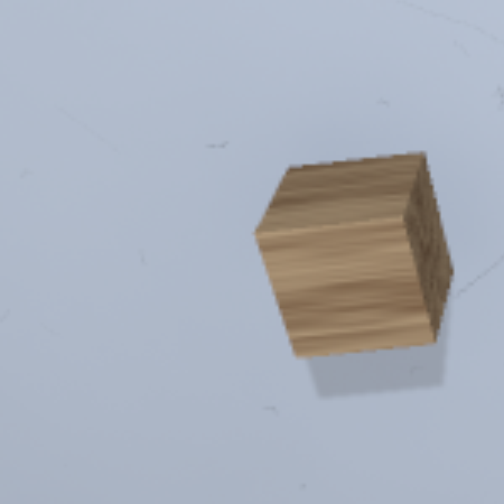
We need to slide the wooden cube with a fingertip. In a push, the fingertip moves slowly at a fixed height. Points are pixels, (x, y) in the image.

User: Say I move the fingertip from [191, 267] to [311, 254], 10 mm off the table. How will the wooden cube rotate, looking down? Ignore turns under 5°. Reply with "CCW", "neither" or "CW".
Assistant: neither
